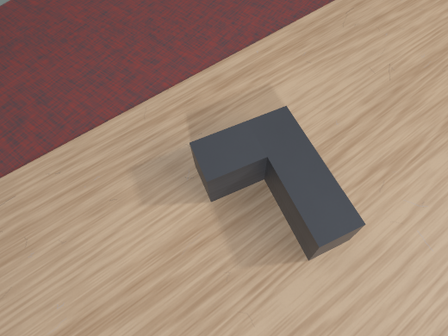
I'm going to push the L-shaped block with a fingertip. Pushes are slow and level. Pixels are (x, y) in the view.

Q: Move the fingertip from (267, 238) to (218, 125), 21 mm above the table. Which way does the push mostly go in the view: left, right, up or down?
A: up

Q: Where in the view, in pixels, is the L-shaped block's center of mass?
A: (275, 173)

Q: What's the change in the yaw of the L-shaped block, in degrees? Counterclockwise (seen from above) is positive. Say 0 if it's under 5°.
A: -45
